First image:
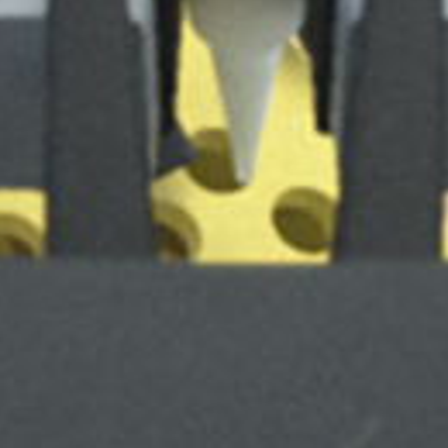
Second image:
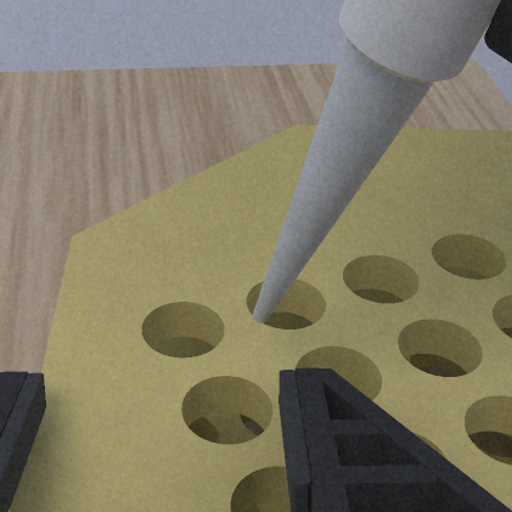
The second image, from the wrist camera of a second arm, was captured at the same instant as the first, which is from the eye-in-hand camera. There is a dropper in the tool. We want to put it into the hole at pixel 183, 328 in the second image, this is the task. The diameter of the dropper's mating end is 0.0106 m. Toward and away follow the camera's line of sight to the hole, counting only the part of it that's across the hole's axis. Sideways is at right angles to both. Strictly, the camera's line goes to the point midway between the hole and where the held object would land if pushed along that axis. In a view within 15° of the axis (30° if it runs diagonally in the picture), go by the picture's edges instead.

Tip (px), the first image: (244, 177)
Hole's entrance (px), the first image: (307, 219)
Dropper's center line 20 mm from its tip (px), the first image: (244, 114)
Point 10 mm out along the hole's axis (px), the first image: (329, 191)
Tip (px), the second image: (259, 317)
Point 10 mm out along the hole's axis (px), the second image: (183, 277)
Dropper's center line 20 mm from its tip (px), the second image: (311, 216)
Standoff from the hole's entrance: 10.3 mm
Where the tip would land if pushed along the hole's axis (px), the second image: (255, 370)
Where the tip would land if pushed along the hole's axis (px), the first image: (225, 207)

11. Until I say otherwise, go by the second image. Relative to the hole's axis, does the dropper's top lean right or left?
Right

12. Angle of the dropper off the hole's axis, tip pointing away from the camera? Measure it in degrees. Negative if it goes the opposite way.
+8

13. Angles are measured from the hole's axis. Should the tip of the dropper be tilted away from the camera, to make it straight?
No

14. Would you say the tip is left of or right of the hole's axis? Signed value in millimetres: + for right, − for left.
+11.0

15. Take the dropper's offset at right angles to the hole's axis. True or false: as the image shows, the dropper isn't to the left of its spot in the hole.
True

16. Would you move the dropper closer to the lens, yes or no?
No

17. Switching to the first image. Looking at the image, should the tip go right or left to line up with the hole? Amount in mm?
12.0 mm right
